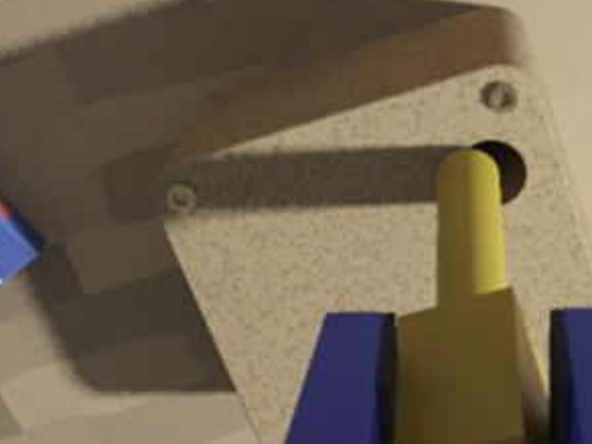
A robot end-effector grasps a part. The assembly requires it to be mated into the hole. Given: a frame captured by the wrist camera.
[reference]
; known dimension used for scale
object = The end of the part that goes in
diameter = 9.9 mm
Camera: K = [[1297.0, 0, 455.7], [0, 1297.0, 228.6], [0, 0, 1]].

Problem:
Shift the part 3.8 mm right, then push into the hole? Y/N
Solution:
No. Swing the part's tail end 10° toward the camera, pivoting on its tip. Then make that move, and guide it straight in.
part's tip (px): x=467, y=176
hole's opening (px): x=490, y=173
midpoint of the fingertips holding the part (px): x=473, y=374
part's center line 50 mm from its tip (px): x=473, y=372
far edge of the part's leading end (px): x=468, y=202
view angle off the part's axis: 31°
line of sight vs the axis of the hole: 21°

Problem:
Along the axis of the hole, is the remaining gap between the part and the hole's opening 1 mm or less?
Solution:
yes
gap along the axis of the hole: 1.0 mm
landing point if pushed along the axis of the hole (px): x=467, y=173
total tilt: 10°
